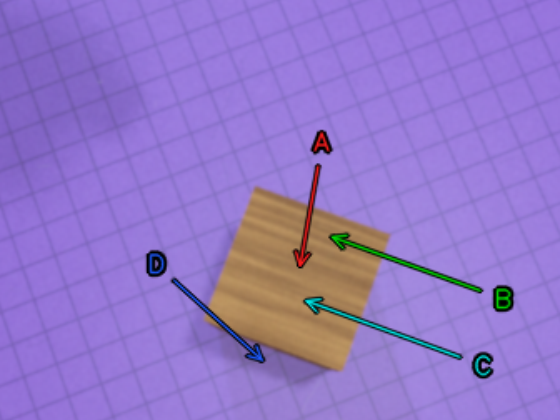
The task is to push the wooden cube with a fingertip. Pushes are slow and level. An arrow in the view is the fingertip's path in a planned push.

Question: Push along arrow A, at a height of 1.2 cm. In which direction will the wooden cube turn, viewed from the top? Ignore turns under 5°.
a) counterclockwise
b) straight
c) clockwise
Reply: b
